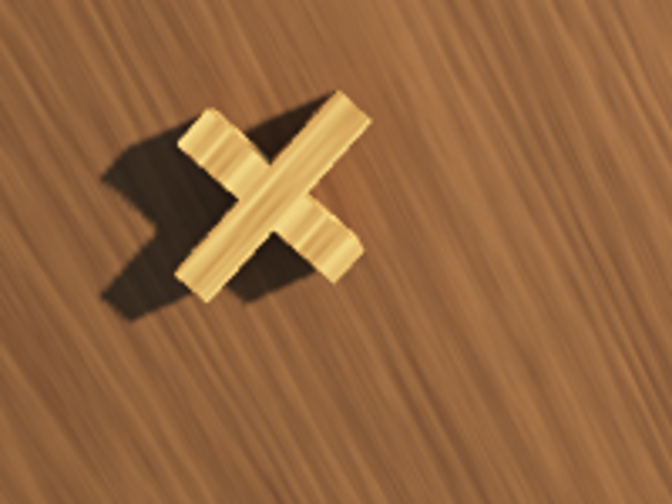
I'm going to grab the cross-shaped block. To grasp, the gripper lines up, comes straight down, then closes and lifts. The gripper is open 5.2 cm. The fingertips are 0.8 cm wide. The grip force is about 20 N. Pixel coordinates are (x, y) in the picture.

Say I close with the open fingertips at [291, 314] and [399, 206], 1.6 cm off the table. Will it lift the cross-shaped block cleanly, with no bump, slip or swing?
Yes
